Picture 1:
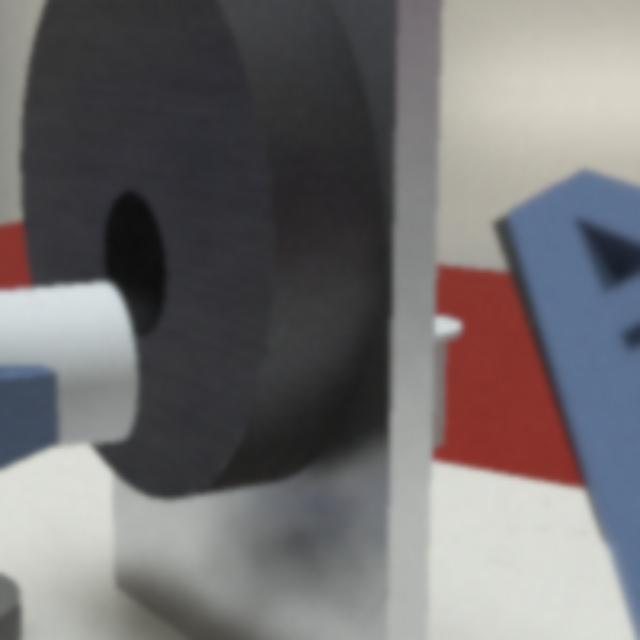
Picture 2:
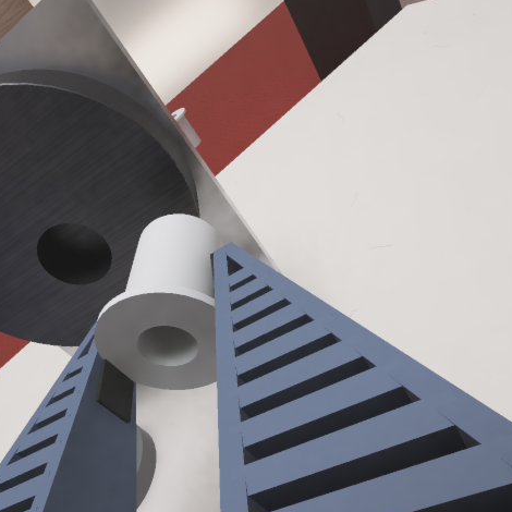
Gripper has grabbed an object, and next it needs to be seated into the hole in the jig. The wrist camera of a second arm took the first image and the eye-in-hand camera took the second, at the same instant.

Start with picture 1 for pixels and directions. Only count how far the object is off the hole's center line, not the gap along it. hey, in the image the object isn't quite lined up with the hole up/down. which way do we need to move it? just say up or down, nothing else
up

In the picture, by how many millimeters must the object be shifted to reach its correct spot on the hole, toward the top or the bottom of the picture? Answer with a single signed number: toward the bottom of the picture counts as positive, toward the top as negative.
-14.3 mm

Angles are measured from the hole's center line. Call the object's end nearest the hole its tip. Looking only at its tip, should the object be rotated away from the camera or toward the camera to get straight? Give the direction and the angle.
Away from the camera, 6.7°

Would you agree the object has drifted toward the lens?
Yes

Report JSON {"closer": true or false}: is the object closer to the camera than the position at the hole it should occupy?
{"closer": true}
